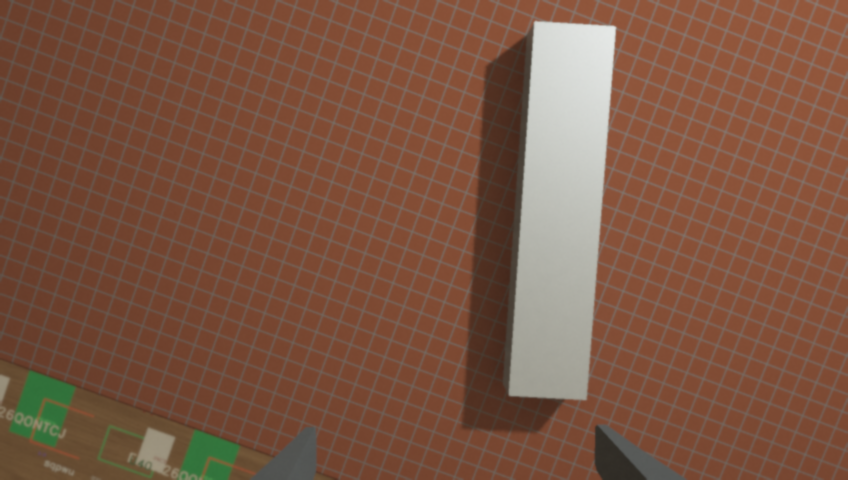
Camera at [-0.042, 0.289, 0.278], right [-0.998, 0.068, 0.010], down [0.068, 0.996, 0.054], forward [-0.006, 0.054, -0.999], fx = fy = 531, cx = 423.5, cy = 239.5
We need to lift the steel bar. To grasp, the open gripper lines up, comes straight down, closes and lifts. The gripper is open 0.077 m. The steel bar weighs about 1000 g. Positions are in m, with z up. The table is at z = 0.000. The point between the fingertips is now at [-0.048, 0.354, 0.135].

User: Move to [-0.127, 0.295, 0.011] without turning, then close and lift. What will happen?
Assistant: It's held firmly, and lifts cleanly.

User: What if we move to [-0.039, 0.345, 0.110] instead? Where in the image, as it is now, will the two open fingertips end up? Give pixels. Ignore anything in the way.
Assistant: [301, 387] and [540, 385]

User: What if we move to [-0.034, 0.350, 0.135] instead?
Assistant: [265, 436] and [545, 434]
